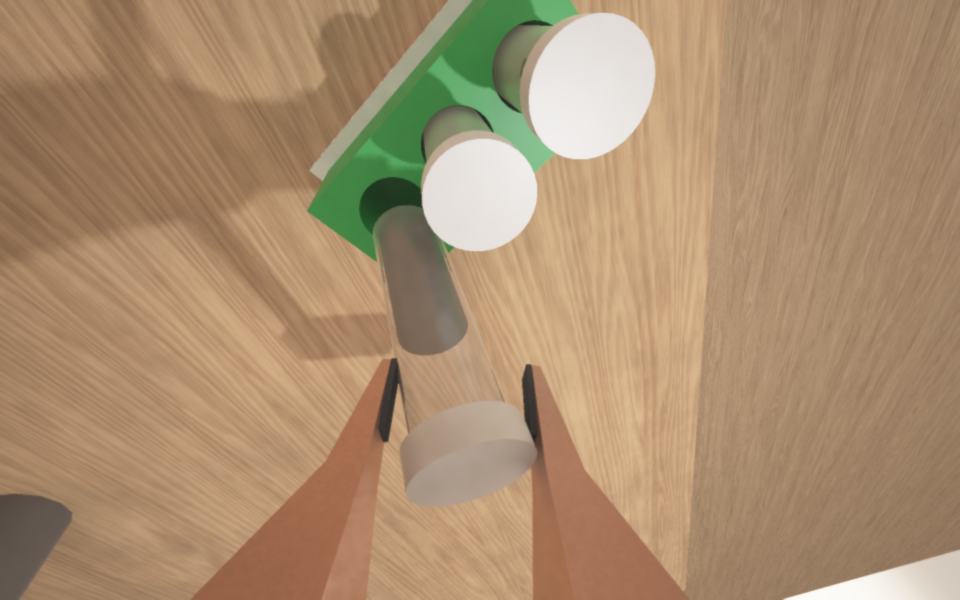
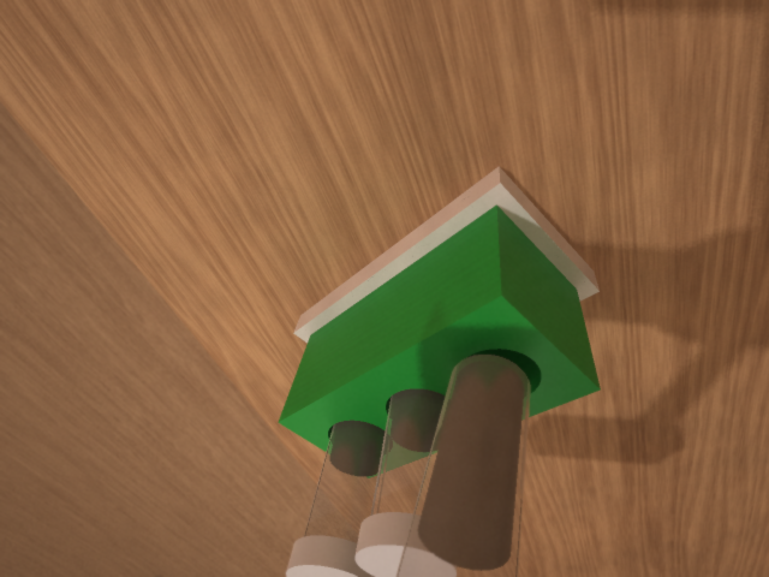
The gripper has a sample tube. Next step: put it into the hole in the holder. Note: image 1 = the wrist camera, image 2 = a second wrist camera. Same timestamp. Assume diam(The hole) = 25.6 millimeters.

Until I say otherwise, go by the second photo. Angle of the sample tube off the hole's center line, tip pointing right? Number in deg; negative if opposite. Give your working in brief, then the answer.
Tip at (490, 383)
50 mm back along its center line: (462, 544)
If it were straight, that would be at (493, 569)
The difference has a component of 30.0 px left
At about 4.82 px/mm, that's 30.0 / 4.82 = 6.2 mm
Its back end leans asin(6.2 / 50) = 7° that way, so its tip points right
=> 7
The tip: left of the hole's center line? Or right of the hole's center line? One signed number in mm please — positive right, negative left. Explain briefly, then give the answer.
Tip at (490, 383), hole at (498, 376)
Gap along the axis ≈ 6.9 mm
Pushed straight in, it lands at (489, 365)
Its miss has a component of 8.4 px left
Scale that way ≈ 3.33 px/mm
Offset = 8.4 / 3.33 = 2.5 mm
=> -2.5
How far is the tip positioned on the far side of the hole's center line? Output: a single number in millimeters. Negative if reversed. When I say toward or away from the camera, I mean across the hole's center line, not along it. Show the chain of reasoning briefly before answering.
The second photo: tip at (490, 383), hole at (498, 376)
The first photo: tip at (405, 232), hole at (395, 211)
Let g be the gap along the axis, d the offset away from the second photo's camera, and s the offset to the right in the second photo
s ≈ -2.5 mm
In the second photo it looks 1.8 mm out along the axis: 0.77 g + 0.63 d + 0.01 s = 1.8
In the first photo it looks 6.8 mm out along the axis: 0.39 g - 0.88 d + 0.26 s = 6.8
Solving: g = 6.8 mm, d = -5.4 mm
=> -5.4
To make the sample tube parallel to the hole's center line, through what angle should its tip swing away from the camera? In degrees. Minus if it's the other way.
-10
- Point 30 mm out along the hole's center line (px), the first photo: (393, 250)
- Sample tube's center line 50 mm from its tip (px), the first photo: (434, 333)
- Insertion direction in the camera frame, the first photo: [-0.15, -0.57, 0.81]
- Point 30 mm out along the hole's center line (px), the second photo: (501, 466)
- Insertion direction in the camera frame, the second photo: [0.15, -0.64, 0.75]
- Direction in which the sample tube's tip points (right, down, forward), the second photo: [0.29, -0.51, 0.81]
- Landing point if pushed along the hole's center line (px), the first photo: (405, 224)
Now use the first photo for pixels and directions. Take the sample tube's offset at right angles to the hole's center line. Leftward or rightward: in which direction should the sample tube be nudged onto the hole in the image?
Leftward
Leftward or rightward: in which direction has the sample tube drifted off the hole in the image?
Rightward
